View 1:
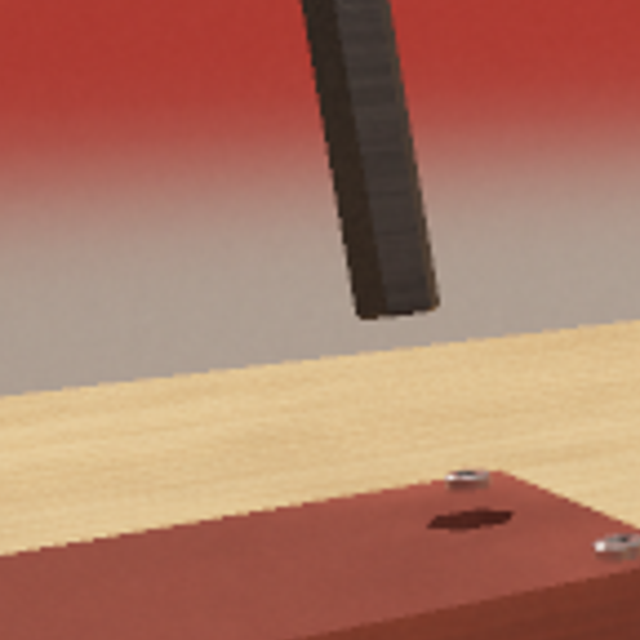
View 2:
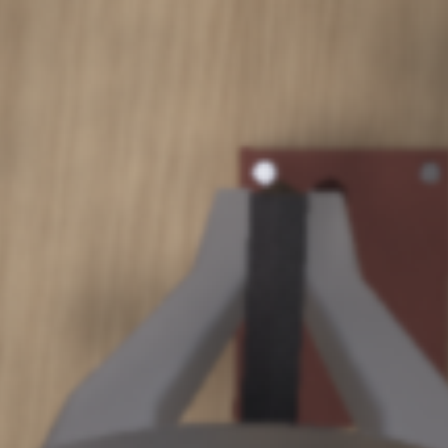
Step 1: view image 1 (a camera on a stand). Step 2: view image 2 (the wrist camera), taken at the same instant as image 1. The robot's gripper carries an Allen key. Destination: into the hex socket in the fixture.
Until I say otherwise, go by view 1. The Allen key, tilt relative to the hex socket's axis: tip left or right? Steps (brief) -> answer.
Tip at (399, 314)
20 mm back along its center line: (364, 111)
If it were straight, that would be at (374, 111)
The difference has a component of 10.0 px left
At about 10.65 px/mm, that's 10.0 / 10.65 = 0.9 mm
Its back end leans asin(0.9 / 20) = 3° that way, so its tip points right
Final answer: right
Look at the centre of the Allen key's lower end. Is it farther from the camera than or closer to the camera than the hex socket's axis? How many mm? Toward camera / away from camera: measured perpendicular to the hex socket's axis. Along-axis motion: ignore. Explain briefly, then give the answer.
Tip at (399, 314), hex socket at (470, 519)
Gap along the axis ≈ 18.9 mm
Pushed straight in, it lands at (422, 498)
Its miss has a component of 26.8 px farther from the camera
Scale that way ≈ 2.19 px/mm
Offset = 26.8 / 2.19 = 12.2 mm
Final answer: 12.2 mm farther
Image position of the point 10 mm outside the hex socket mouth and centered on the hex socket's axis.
(458, 419)
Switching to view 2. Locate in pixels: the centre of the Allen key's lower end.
(278, 200)
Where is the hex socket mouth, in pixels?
(329, 196)
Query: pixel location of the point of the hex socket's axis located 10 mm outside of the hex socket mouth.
(335, 197)
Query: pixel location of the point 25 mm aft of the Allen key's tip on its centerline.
(278, 206)
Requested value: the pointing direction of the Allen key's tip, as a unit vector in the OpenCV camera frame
[0.12, 0.10, 0.99]
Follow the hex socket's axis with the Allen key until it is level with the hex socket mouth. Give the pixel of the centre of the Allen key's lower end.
(271, 197)
